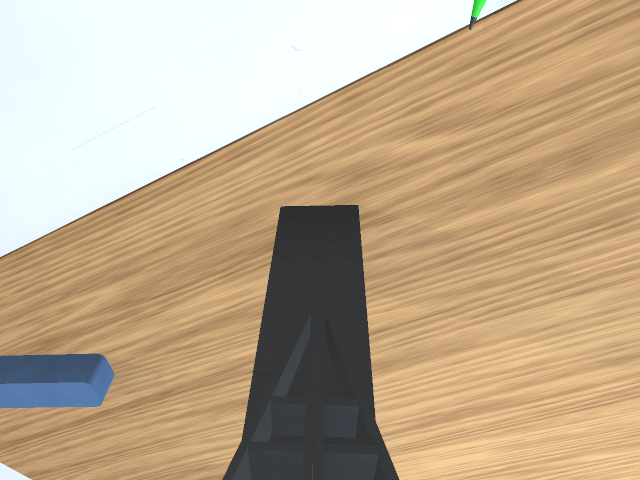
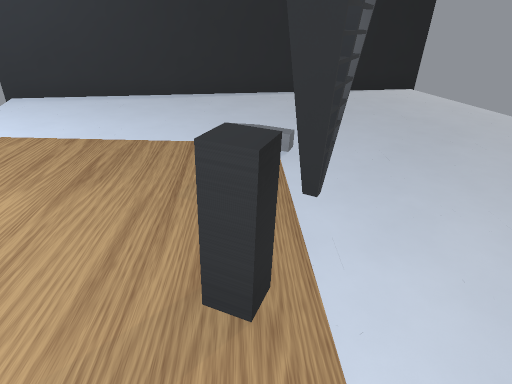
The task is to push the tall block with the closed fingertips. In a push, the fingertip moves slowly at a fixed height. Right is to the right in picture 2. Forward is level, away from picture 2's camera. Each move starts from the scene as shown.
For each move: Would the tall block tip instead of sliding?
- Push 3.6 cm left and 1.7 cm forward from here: Yes.
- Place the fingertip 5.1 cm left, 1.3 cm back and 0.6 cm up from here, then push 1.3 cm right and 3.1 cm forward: Yes.
